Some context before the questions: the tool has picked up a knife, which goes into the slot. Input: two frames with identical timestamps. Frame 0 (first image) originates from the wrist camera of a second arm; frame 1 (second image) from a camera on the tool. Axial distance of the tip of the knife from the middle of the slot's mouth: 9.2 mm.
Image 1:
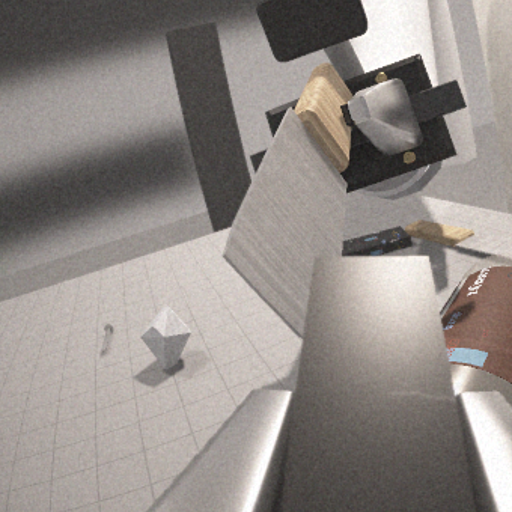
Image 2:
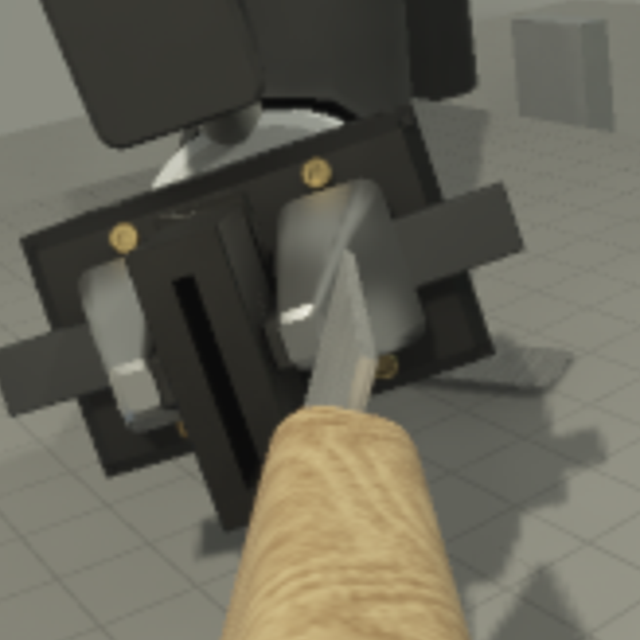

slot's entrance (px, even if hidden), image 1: [371, 368]
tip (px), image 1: [280, 315]
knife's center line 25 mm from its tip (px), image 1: [299, 226]
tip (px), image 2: [319, 356]
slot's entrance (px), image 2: [220, 383]
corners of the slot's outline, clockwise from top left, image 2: [171, 281], [193, 273], [268, 483], [246, 489]
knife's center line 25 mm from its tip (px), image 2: [318, 408]
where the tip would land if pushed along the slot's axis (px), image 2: [319, 341]
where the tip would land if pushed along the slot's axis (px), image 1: [270, 361]

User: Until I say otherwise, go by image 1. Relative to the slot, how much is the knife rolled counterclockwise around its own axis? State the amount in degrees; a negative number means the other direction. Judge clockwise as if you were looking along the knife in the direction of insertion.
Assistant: -32.8

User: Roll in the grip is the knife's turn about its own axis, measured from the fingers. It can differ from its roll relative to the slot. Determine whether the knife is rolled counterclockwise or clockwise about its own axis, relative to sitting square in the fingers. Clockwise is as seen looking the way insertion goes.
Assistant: clockwise

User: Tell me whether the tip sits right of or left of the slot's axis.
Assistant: left
